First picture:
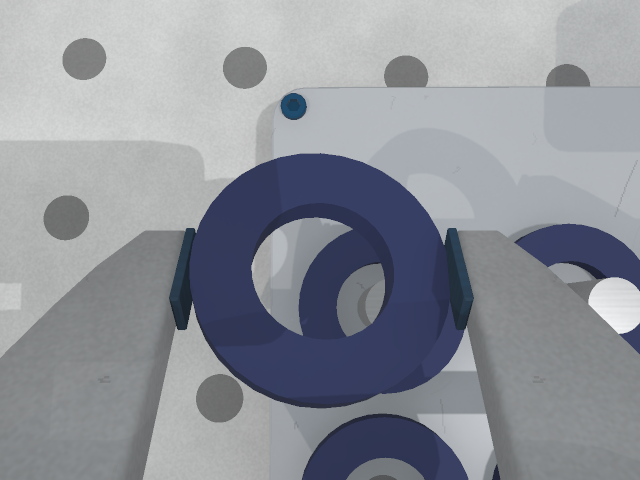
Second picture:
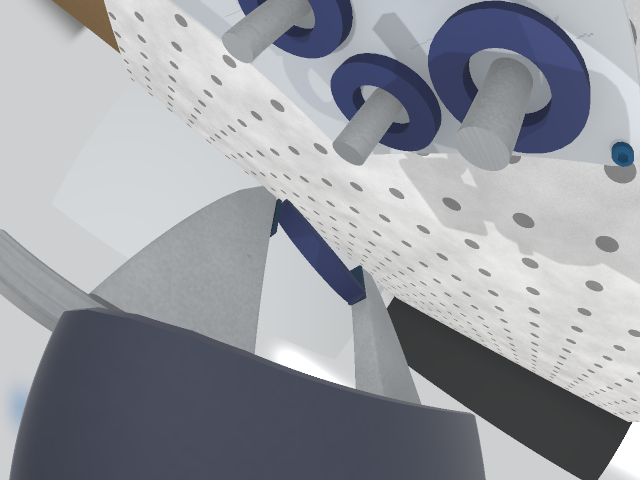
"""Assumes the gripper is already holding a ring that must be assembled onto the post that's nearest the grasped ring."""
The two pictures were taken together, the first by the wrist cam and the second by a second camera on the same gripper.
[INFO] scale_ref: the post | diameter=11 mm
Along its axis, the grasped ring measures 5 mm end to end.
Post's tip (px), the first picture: [393, 306]
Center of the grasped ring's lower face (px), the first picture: [318, 279]
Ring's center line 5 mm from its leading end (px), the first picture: [323, 269]
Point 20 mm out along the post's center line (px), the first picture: [408, 304]
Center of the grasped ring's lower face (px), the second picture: [326, 245]
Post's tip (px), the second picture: [347, 153]
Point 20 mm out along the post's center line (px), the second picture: [309, 206]
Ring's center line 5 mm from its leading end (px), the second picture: [314, 255]
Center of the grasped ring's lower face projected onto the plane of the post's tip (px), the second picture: [369, 183]
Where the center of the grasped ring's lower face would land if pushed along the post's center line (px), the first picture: [318, 287]
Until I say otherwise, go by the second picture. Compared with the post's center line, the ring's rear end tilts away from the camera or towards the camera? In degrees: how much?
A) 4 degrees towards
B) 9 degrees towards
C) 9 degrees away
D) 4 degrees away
C
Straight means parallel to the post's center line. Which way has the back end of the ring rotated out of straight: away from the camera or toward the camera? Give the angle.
Away from the camera, 9°
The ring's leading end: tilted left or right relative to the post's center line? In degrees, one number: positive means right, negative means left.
+15
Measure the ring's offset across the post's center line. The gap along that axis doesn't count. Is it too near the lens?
No
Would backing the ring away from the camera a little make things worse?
Yes
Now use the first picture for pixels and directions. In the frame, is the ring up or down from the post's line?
It's up from the line in the frame.
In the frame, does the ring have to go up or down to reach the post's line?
It has to go down in the frame.
